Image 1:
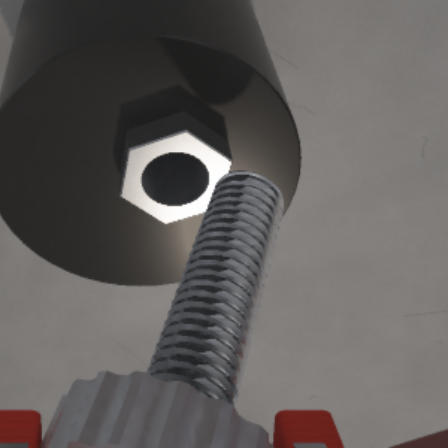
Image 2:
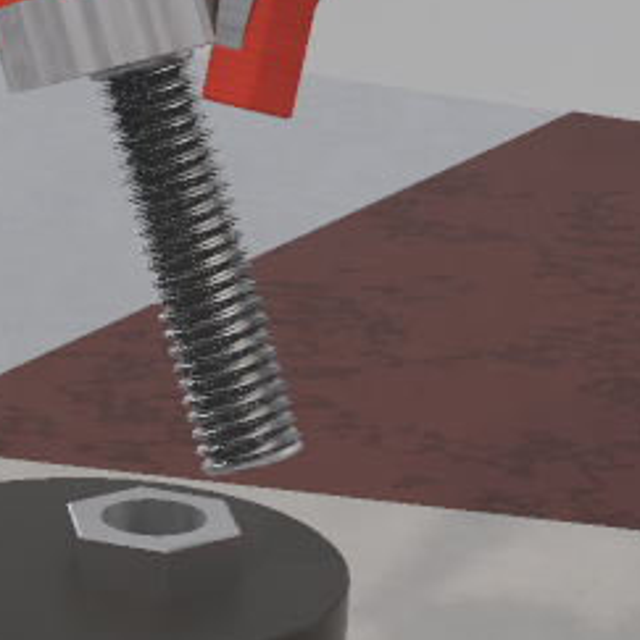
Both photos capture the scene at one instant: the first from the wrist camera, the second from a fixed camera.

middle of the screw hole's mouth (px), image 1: (175, 179)
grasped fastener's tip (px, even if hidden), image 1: (249, 196)
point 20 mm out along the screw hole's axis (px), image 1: (181, 237)
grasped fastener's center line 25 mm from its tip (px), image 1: (223, 281)
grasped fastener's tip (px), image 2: (253, 460)
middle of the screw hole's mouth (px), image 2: (154, 516)
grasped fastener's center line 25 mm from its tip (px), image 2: (208, 299)
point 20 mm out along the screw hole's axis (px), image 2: (157, 392)
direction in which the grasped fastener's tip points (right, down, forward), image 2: [0.24, 0.94, 0.25]
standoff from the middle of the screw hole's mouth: 12.1 mm
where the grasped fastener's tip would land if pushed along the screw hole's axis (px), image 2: (250, 535)
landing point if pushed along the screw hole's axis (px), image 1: (241, 163)

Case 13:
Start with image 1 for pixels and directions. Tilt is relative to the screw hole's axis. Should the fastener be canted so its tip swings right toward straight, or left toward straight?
Left

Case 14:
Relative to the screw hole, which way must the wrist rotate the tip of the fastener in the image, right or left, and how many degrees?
Left, 20 degrees

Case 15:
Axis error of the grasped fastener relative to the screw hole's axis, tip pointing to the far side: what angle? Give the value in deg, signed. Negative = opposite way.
-1

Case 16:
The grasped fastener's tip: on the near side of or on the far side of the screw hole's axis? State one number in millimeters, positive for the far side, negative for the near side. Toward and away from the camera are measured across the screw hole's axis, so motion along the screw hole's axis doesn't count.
-1.9
